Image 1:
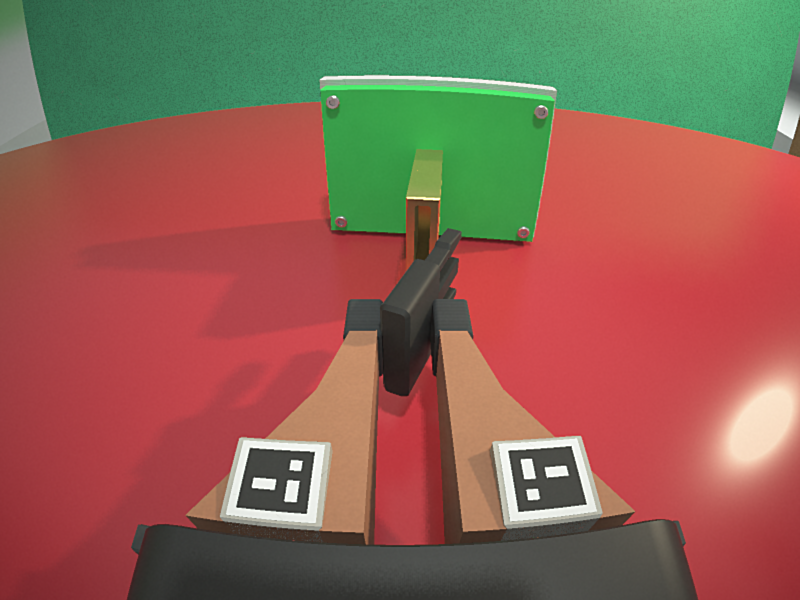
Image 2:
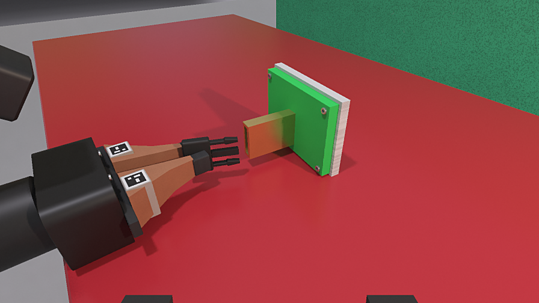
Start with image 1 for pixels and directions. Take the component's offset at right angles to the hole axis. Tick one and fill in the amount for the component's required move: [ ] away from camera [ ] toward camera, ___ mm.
Away from camera, 1 mm
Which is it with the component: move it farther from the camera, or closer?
Move it farther from the camera, 1 mm.
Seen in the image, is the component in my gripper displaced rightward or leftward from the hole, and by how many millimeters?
Rightward, 11 mm
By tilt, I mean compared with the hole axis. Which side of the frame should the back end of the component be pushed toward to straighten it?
Right
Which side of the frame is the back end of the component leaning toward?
Left
